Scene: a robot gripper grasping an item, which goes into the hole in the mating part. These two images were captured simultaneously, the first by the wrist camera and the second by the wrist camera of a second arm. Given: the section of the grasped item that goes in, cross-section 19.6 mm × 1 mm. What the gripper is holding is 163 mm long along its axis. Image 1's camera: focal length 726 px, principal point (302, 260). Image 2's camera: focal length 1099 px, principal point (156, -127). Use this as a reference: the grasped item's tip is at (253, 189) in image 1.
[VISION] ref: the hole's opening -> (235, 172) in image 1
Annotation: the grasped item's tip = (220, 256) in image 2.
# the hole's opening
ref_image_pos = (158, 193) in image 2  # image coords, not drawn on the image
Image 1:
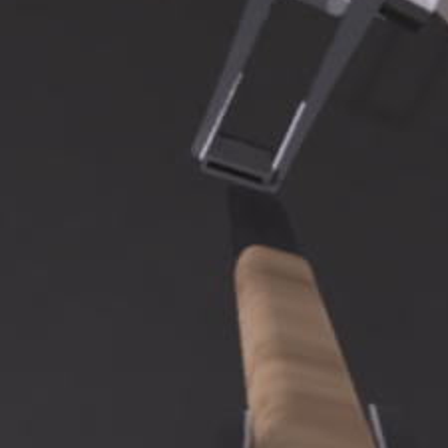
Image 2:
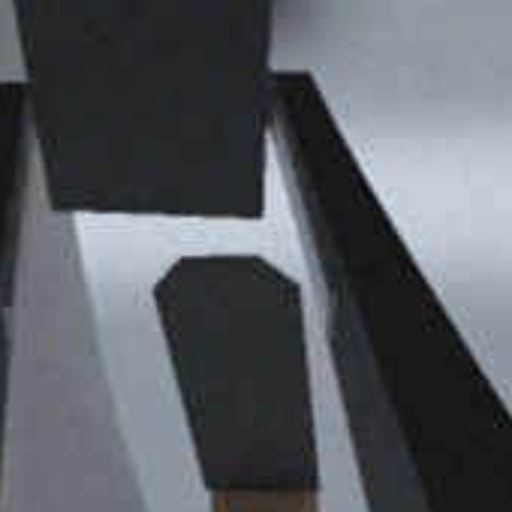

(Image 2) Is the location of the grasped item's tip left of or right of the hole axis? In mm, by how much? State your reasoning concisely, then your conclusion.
Tip at (220, 256), hole at (158, 193)
Gap along the axis ≈ 14.4 mm
Pushed straight in, it lands at (219, 191)
Its miss has a component of 61.6 px right
Scale that way ≈ 8.41 px/mm
Offset = 61.6 / 8.41 = 7.3 mm
Answer: Right, 7.3 mm
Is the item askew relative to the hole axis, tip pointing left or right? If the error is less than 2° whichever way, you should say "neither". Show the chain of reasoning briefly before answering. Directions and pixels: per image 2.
Tip at (220, 256)
50 mm back along its center line: (251, 426)
If it were straight, that would be at (221, 430)
The difference has a component of 29.9 px right
At about 6.4 px/mm, that's 29.9 / 6.4 = 4.7 mm
Its tail end leans asin(4.7 / 50) = 5° that way, so its tip points left
Answer: Left
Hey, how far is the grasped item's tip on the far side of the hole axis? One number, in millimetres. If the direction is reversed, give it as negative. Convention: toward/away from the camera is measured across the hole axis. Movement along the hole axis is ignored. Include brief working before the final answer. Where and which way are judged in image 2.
Image 2: tip at (220, 256), hole at (158, 193)
Image 1: tip at (253, 189), hole at (235, 172)
Let g be the gap along the axis, d the offset away from image 2's camera, and s the offset to the right in image 2
s ≈ 7.3 mm
In image 2 it looks 8.3 mm out along the axis: 0.56 g - 0.83 d + 0.04 s = 8.3
In image 1 it looks 4.4 mm out along the axis: 0.21 g + 0.96 d + 0.18 s = 4.4
Solving: g = 14.4 mm, d = 0.1 mm
Answer: 0.1
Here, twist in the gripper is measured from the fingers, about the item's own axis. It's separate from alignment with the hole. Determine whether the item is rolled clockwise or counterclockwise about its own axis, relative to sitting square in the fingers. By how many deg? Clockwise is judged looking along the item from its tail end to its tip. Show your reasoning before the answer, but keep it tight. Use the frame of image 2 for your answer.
Across its tip, its midline runs from (181, 257) to (259, 256)
Square in the fingers, that would run from (184, 244) to (256, 269)
So it's rolled about 21° clockwise
Answer: Clockwise, 21°
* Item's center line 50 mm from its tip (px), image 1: (264, 238)
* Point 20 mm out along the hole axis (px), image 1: (232, 185)
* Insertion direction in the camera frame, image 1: [-0.04, -0.32, 0.95]
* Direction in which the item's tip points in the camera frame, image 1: [-0.13, -0.36, 0.92]
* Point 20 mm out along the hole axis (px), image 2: (164, 282)
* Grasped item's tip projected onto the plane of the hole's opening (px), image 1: (254, 180)
